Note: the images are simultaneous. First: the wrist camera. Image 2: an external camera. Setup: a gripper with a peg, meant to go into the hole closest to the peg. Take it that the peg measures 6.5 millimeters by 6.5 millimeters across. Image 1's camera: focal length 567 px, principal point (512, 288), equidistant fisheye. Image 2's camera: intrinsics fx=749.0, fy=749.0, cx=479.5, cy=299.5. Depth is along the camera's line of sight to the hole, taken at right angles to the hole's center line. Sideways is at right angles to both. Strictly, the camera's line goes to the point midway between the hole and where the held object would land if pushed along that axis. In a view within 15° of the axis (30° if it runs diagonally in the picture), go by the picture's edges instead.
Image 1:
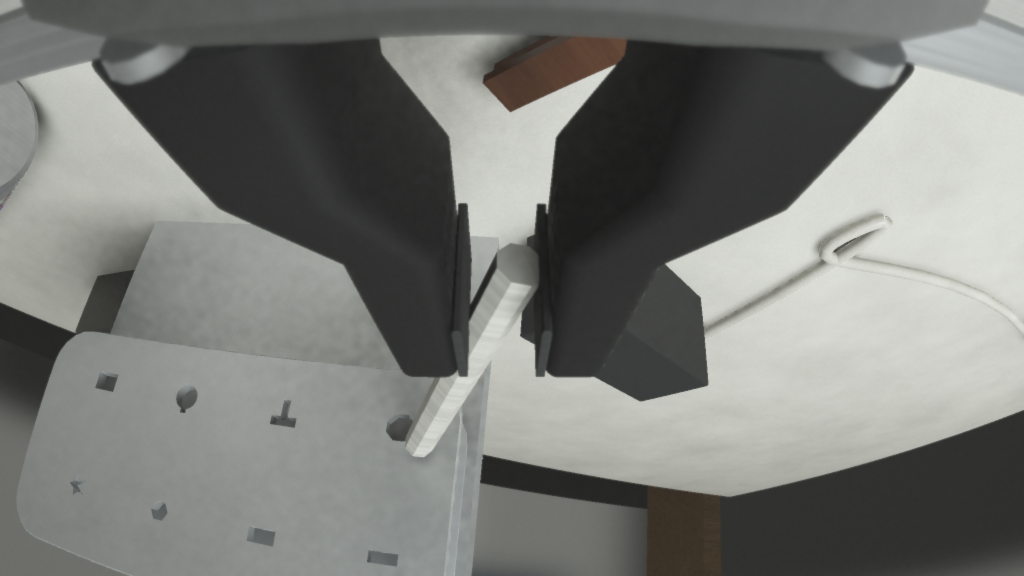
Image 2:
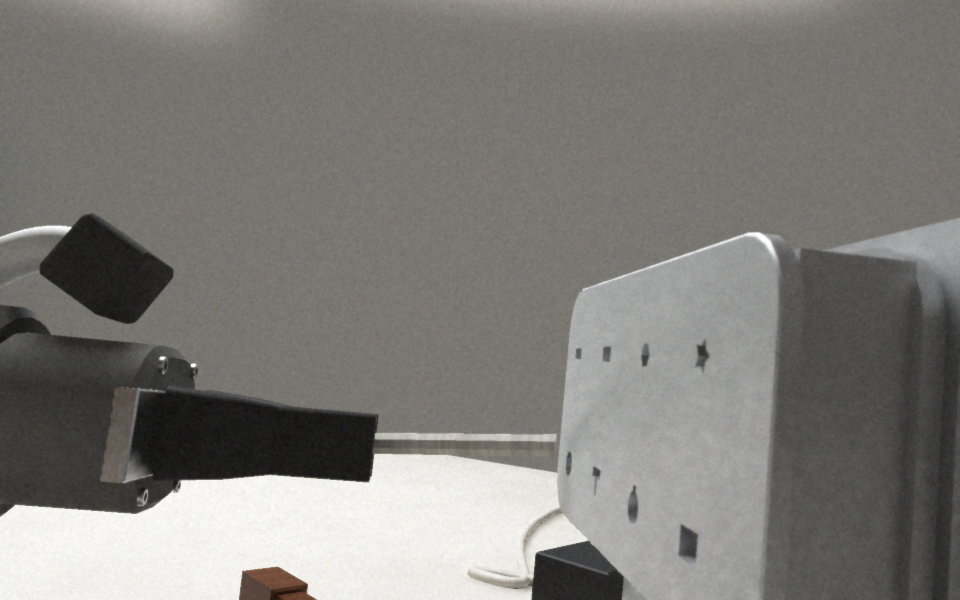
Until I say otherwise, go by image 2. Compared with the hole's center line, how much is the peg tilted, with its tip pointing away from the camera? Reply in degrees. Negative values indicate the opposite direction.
-18

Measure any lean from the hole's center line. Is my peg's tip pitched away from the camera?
No.

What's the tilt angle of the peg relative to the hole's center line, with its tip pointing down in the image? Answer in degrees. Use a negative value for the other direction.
-4

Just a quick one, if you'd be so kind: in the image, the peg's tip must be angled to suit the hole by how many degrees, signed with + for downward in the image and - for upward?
+4°

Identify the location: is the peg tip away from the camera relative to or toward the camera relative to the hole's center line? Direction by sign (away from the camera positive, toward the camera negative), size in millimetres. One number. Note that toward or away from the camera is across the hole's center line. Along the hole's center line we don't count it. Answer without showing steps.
5
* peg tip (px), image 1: (418, 443)
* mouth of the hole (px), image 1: (400, 427)
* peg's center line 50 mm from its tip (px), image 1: (474, 346)
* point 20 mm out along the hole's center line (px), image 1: (385, 401)
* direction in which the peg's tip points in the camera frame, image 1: [-0.32, 0.55, 0.77]
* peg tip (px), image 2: (556, 445)
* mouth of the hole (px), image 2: (568, 463)
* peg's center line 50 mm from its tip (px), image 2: (397, 443)
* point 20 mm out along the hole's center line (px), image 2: (501, 458)
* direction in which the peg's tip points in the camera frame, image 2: [0.98, -0.02, -0.20]
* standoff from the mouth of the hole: 3 mm
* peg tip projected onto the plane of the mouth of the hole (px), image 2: (566, 446)
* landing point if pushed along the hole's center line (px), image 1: (420, 446)

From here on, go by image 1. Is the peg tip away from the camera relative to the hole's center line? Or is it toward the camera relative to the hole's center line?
toward
